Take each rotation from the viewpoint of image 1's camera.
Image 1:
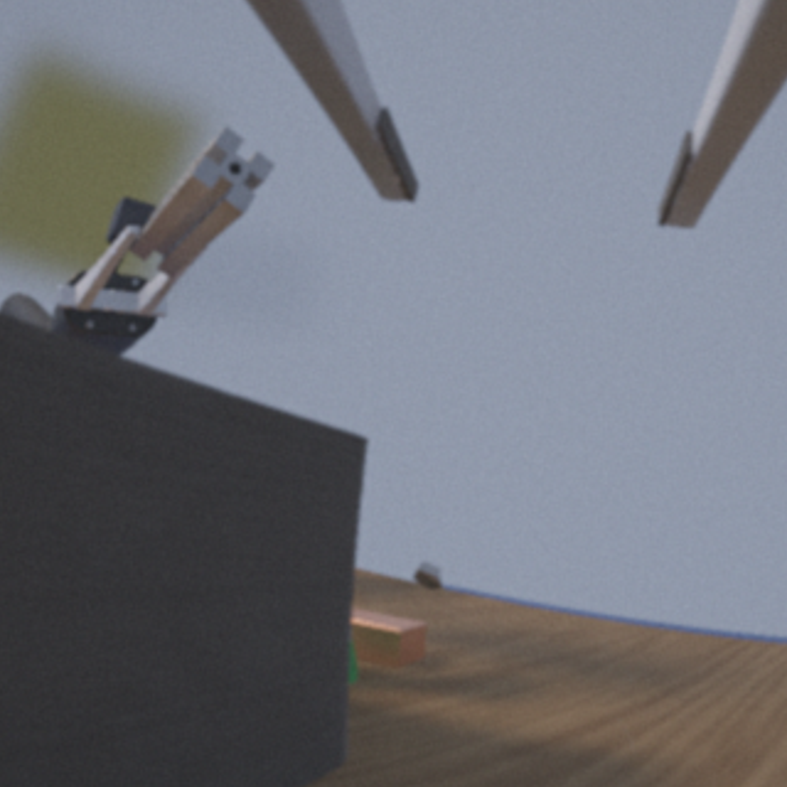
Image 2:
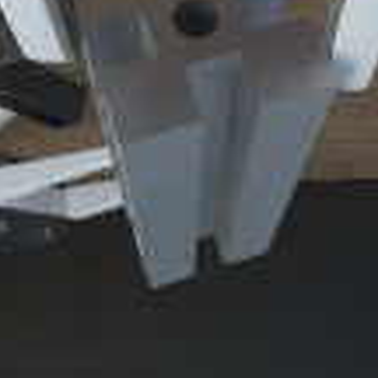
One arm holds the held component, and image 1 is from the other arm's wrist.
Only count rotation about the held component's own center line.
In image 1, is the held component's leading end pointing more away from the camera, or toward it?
Toward
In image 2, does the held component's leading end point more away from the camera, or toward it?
Away
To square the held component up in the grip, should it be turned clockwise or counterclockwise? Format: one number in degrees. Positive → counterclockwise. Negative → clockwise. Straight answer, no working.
25.0
